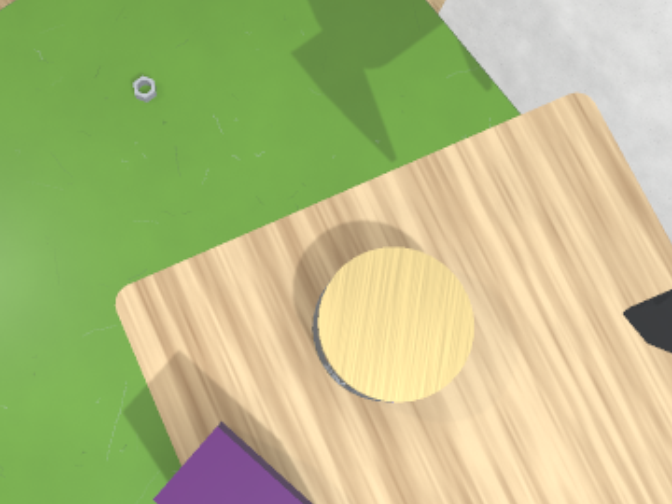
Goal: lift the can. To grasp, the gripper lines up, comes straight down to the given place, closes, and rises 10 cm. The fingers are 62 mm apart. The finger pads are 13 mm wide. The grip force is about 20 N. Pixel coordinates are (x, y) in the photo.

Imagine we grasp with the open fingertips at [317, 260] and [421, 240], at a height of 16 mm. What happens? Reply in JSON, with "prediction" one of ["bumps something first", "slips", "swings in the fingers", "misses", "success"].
{"prediction": "slips"}
